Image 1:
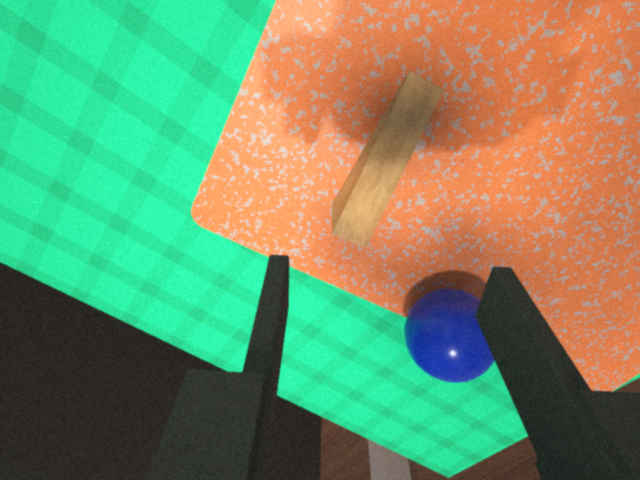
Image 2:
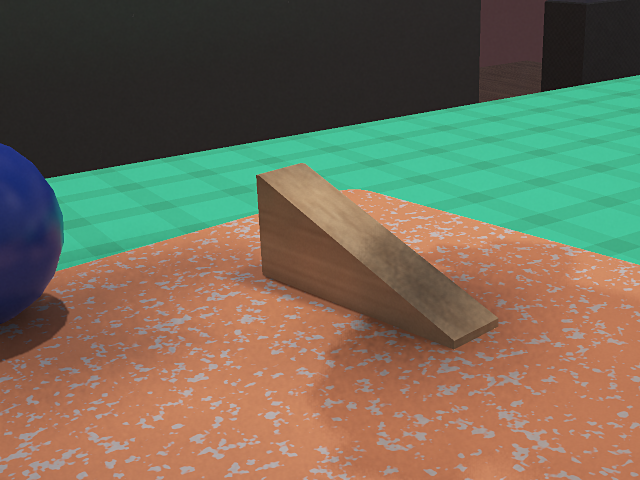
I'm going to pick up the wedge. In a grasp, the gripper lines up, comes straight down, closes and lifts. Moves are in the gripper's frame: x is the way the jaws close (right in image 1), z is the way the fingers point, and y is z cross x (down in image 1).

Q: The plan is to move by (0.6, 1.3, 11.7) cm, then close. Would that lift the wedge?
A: Yes

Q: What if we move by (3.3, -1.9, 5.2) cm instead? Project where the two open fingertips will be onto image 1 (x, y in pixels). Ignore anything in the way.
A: (376, 176) and (530, 185)

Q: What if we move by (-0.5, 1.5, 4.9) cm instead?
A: (287, 240) and (428, 248)
